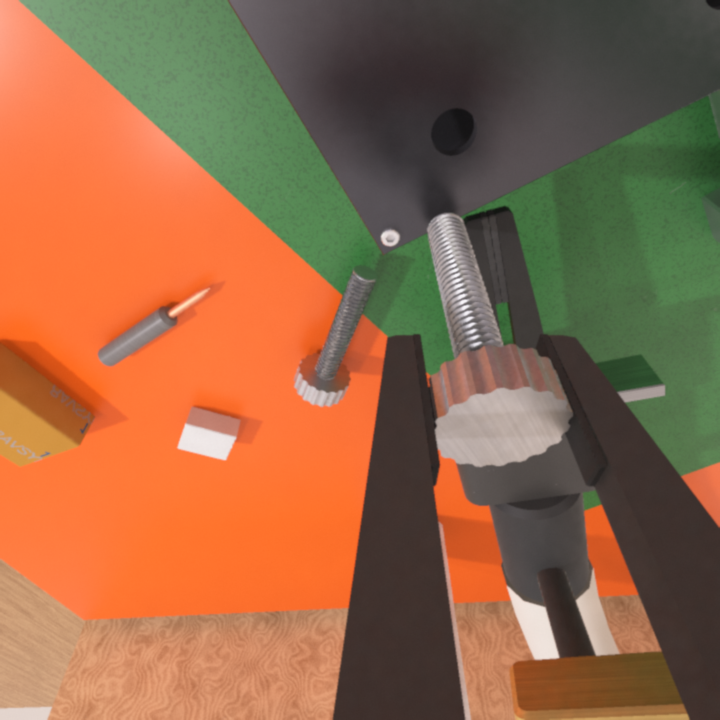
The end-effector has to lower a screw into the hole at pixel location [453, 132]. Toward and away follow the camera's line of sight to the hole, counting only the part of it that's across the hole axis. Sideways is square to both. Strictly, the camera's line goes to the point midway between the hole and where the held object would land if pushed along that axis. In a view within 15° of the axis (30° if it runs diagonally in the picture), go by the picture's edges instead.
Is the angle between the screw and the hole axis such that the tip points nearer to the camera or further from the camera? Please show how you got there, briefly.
Tip at (445, 228)
50 mm back along its center line: (475, 340)
If it were straight, that would be at (473, 328)
The difference has a component of 12.5 px further from the camera
At about 3.1 px/mm, that's 12.5 / 3.1 = 4.0 mm
Its tail end leans asin(4.0 / 50) = 5° that way, so its tip points nearer to the camera
Final answer: nearer
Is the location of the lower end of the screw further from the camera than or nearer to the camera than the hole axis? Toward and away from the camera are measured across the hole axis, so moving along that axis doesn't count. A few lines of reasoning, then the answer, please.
Tip at (445, 228), hole at (453, 132)
Gap along the axis ≈ 6.2 mm
Pushed straight in, it lands at (442, 219)
Its miss has a component of 75.1 px further from the camera
Scale that way ≈ 3.07 px/mm
Offset = 75.1 / 3.07 = 24.5 mm
Final answer: further
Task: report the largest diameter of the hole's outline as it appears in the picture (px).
50 px
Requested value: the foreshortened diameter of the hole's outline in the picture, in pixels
43 px
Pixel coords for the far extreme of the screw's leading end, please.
(450, 242)
